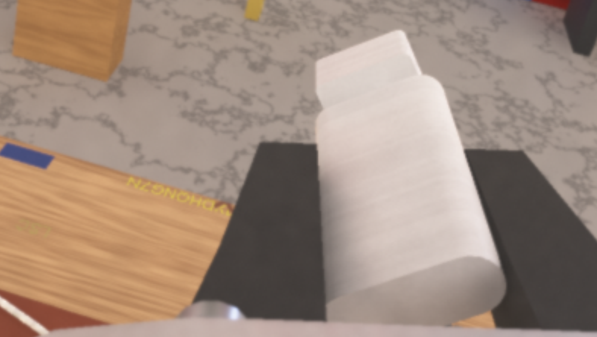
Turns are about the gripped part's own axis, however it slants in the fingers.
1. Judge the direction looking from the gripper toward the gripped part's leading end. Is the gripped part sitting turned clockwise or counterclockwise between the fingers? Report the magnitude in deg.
counterclockwise, 25 deg

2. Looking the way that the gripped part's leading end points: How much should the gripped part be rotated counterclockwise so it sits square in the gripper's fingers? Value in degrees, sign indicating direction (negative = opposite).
-25
